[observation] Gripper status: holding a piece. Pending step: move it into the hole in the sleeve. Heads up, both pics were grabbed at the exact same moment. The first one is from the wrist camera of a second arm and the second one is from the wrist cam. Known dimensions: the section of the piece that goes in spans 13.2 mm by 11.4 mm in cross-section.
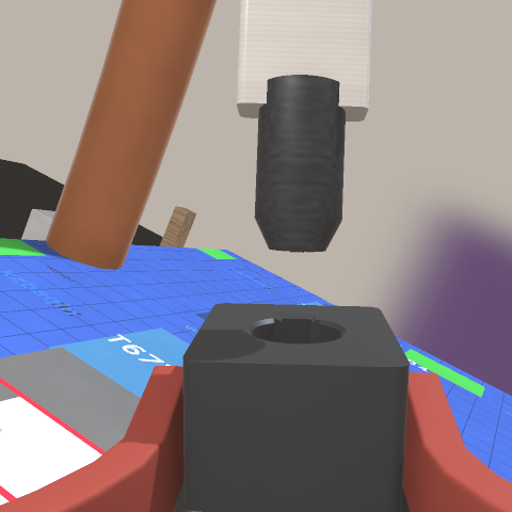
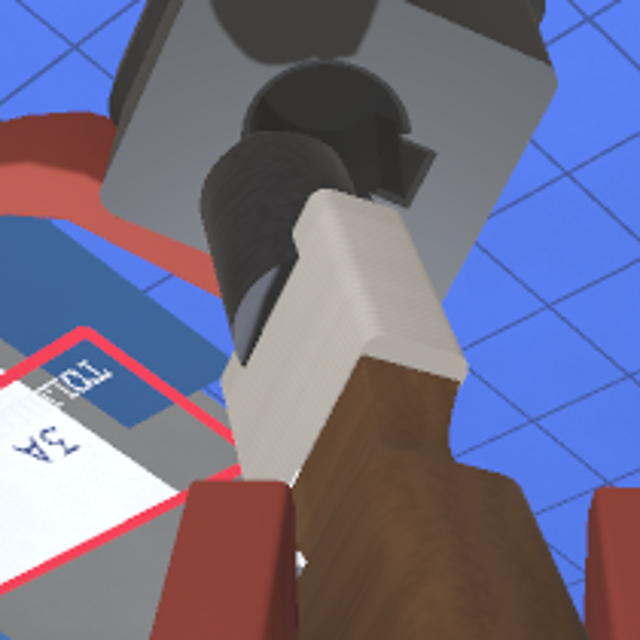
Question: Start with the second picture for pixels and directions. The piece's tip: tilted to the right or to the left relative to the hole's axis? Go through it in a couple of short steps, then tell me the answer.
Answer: Tip at [267, 173]
30 mm back along its center line: [345, 408]
If it were straight, that would be at [255, 373]
The difference has a component of 90.6 px to the right
At about 16.51 px/mm, that's 90.6 / 16.51 = 5.5 mm
Its back end leans asin(5.5 / 30) = 11° that way, so its tip points to the left
Answer: Left
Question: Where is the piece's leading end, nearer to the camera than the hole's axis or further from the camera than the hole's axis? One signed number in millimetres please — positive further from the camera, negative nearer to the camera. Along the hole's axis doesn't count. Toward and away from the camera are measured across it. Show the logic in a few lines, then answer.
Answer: The second picture: tip at [267, 173], hole at [326, 140]
The first picture: tip at [297, 249], hole at [296, 329]
Let g be the gap along the axis, d the offset away from the second picture's camera, and s the offset to the right in the second picture
s ≈ -4.6 mm
In the second picture it looks 2.5 mm out along the axis: 0.38 g + 0.92 d + 0.04 s = 2.5
In the first picture it looks 10.3 mm out along the axis: 0.96 g + 0.1 d + 0.24 s = 10.3
Solving: g = 12.1 mm, d = -2.1 mm
Answer: -2.1
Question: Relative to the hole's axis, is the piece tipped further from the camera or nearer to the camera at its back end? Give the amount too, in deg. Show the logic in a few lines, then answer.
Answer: If it were straight, the piece would be seen about 24° from end-on
It's seen about 30° from end-on
Its back end leans 30 - 24 = 6° further from the camera, so its tip points nearer to the camera
Answer: Further, 6°
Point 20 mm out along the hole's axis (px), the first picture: [299, 186]
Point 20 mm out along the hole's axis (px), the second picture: [328, 246]
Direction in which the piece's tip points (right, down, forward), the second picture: [-0.20, -0.47, 0.86]
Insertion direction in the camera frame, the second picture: [-0.02, -0.39, 0.92]
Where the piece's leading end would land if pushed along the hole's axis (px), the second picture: [271, 115]
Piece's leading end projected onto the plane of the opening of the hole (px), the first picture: [295, 339]
